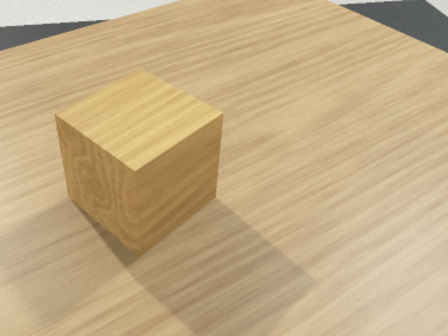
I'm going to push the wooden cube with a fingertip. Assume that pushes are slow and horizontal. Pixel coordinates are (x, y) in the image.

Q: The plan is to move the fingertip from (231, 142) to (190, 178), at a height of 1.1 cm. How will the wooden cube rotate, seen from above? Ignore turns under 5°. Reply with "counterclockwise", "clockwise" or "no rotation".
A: clockwise
